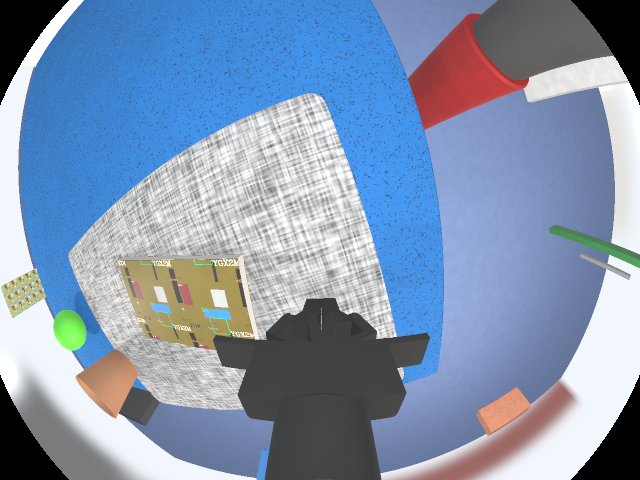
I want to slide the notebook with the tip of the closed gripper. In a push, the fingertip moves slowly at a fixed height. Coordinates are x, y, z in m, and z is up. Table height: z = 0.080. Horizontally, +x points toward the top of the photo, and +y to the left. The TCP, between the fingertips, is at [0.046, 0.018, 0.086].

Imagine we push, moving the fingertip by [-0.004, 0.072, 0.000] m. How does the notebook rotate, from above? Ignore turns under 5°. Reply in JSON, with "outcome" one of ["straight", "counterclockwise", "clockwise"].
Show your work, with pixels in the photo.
The push goes from [321, 308] to [235, 308].
In the photo, it goes mostly left.
The center of mass is at [181, 304].
The push's line passes through the center of mass.
Pushing left, through the center of mass, slides it with almost no turn.
Answer: {"outcome": "straight"}

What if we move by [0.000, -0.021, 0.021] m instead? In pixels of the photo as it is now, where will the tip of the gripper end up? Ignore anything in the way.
[350, 323]
